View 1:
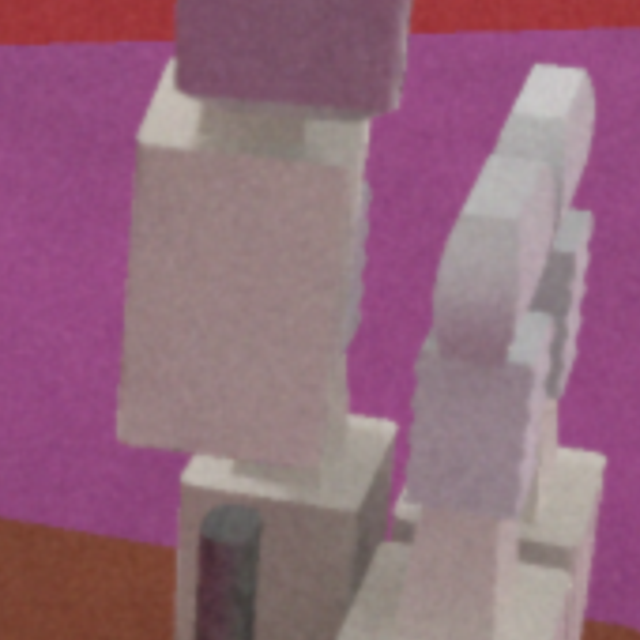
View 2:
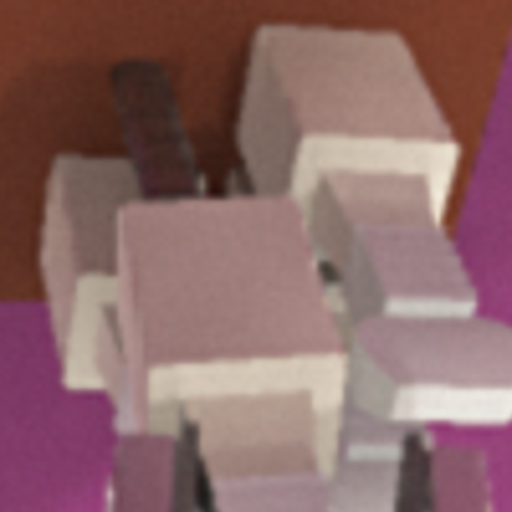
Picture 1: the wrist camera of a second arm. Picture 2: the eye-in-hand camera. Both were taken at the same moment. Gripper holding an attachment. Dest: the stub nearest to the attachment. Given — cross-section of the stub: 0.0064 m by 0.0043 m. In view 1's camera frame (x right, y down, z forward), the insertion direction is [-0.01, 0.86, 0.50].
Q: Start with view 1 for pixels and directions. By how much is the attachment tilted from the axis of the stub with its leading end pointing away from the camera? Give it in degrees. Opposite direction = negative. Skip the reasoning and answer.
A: +2.0

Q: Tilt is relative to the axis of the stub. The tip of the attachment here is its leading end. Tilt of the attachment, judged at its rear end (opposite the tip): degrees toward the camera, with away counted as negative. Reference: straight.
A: 2.0°

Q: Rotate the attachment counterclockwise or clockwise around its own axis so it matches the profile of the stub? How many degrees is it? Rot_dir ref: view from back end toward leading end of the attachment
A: 7.6° clockwise

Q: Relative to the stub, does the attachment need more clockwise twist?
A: Yes.

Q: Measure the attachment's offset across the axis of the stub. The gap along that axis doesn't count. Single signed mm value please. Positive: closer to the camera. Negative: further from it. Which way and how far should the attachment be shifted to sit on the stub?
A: 1

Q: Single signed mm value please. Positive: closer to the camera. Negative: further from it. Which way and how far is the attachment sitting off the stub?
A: -1

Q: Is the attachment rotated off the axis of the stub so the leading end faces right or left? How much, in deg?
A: 2.2° left

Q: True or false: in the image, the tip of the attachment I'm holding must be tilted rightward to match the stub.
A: True
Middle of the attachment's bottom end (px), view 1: [230, 404]
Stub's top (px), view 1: [230, 523]
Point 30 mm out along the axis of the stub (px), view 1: [251, 162]
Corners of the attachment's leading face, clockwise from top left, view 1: [149, 341], [340, 366], [319, 472], [113, 445]
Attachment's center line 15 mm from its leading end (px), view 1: [248, 225]
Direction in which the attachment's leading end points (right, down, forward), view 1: [-0.04, 0.84, 0.53]
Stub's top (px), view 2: [178, 214]
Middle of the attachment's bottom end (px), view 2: [206, 263]
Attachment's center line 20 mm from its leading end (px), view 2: [237, 396]
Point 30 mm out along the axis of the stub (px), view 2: [232, 396]
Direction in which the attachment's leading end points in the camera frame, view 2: [-0.18, -0.72, 0.67]
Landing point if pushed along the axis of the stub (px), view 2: [189, 208]
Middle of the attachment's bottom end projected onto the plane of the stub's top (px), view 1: [224, 515]

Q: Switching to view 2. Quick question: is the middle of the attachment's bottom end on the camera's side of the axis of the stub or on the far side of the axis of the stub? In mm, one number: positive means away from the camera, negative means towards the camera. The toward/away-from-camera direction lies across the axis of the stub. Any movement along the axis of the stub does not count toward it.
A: 0

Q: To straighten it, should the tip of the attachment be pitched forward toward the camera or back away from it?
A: The tip should be pitched back away from the camera.

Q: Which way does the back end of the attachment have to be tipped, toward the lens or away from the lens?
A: Toward the lens
